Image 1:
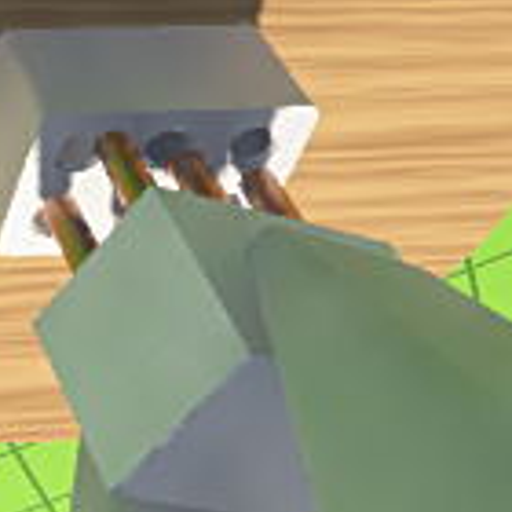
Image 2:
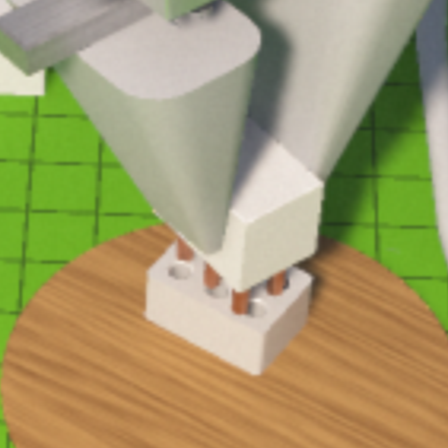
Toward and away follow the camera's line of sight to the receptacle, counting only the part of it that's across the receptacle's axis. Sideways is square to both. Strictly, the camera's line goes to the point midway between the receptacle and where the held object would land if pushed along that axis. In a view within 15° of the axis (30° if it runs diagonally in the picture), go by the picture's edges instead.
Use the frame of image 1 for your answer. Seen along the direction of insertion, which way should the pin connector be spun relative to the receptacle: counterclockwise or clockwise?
It should be spun counterclockwise.

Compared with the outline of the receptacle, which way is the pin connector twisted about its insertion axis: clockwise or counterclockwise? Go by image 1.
It's twisted clockwise.

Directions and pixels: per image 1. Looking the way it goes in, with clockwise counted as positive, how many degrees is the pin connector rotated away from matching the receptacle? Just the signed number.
+19
